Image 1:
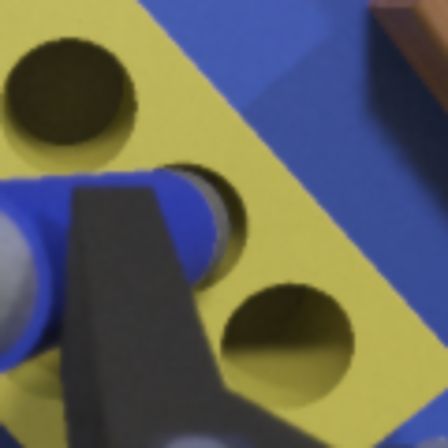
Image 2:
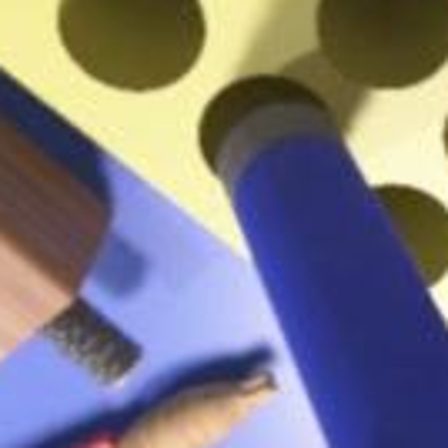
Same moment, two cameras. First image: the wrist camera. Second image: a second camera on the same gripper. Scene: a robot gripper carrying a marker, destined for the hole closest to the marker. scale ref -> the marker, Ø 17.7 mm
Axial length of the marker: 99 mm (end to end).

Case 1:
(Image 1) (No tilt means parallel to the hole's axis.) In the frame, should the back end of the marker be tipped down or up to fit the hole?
down
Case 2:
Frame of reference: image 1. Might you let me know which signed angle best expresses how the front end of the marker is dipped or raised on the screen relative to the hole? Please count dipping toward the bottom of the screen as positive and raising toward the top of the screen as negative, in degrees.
+6.6°
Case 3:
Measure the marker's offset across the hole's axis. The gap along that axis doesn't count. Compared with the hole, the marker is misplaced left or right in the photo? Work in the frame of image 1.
Left
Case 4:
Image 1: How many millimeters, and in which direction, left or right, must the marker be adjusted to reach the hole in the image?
2 mm, right
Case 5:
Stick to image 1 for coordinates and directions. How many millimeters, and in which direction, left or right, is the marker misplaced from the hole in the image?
2 mm, left
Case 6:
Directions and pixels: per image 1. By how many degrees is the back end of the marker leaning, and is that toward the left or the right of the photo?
19.3°, toward the left.
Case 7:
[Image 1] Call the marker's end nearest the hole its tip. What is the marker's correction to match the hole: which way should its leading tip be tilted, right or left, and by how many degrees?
Left, 19.3 degrees
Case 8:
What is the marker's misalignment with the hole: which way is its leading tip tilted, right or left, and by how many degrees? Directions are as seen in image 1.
Right, 19.3 degrees
